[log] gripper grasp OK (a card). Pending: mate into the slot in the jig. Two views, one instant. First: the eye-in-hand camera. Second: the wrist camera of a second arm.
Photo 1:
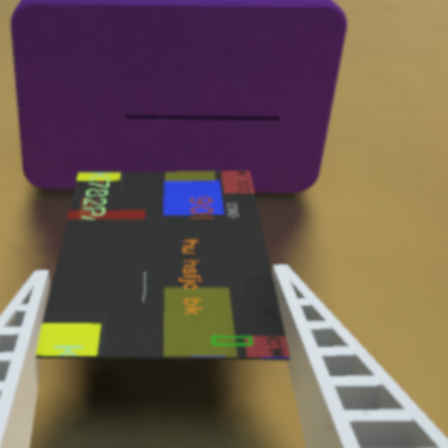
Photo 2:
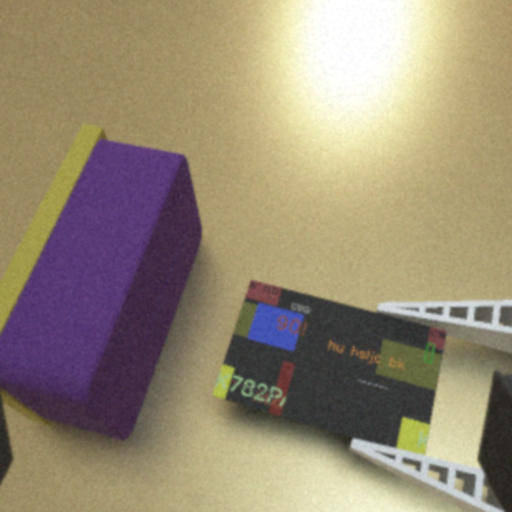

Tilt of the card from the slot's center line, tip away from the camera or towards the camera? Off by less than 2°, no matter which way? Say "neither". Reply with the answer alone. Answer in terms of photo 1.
neither
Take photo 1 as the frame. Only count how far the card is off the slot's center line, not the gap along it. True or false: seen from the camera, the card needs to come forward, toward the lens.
True
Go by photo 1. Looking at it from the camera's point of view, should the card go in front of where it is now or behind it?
front
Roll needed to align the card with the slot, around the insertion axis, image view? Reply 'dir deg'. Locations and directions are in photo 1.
cw 3
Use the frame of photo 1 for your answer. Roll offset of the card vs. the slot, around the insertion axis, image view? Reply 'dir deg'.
ccw 3
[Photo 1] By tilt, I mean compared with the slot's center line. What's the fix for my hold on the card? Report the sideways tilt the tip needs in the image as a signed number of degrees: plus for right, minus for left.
-2°
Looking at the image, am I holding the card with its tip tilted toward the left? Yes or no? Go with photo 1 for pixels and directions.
No
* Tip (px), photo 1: (163, 173)
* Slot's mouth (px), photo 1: (202, 117)
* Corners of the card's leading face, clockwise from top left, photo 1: (82, 172), (245, 170), (245, 173), (83, 175)
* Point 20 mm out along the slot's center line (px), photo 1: (206, 140)
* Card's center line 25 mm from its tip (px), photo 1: (162, 212)
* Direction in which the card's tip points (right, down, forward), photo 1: [0.06, -0.57, 0.82]
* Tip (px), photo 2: (232, 335)
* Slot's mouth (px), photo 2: (166, 283)
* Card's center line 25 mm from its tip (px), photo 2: (288, 351)
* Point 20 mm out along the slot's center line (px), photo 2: (209, 292)
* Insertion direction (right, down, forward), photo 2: [-0.96, -0.21, 0.17]
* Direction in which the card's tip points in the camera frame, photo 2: [-0.95, -0.25, 0.18]
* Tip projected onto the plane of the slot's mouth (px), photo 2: (157, 317)
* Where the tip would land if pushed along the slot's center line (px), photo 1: (160, 131)
